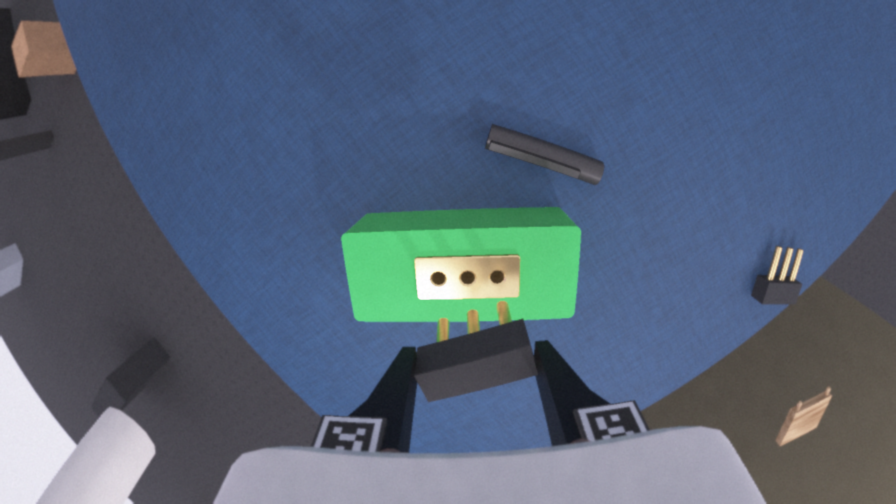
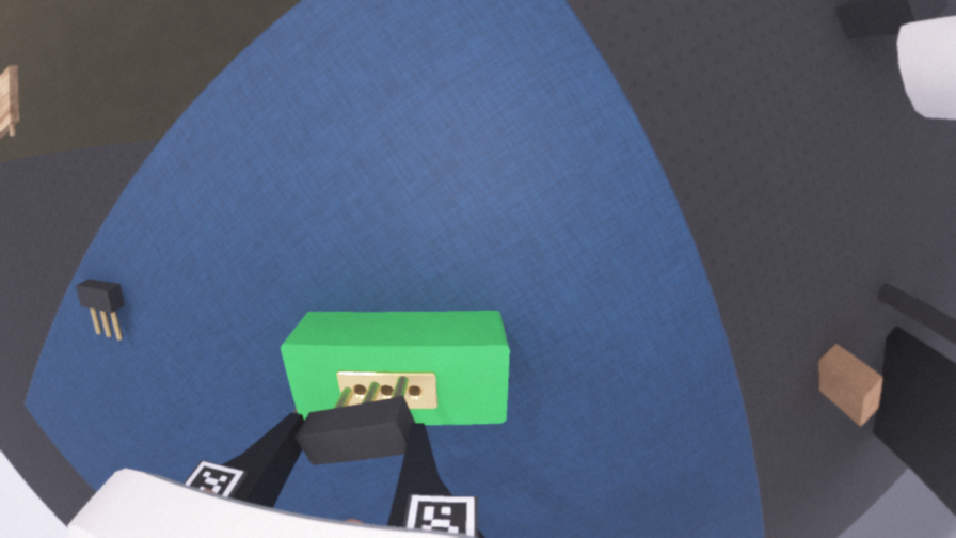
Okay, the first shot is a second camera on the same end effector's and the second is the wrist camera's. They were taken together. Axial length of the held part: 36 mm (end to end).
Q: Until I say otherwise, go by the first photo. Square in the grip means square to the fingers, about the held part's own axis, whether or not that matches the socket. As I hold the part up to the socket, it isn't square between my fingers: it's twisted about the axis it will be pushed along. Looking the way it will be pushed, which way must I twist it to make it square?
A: Clockwise
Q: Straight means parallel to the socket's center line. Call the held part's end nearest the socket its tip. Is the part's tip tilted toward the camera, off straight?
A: Yes.
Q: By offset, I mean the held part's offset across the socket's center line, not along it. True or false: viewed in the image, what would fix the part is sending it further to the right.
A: False
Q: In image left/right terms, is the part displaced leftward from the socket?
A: No
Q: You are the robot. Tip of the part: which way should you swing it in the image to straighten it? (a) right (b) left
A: a
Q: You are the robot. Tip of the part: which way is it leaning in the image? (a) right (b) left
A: b
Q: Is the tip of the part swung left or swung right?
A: It's swung left.
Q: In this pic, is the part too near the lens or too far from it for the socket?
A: Too far
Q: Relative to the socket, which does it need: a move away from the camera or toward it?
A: toward
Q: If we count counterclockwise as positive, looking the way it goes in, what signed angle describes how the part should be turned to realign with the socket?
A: -16°
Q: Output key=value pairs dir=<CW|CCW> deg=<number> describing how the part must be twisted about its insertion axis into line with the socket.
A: dir=CW deg=16
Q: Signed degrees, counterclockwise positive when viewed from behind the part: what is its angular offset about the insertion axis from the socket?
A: +16
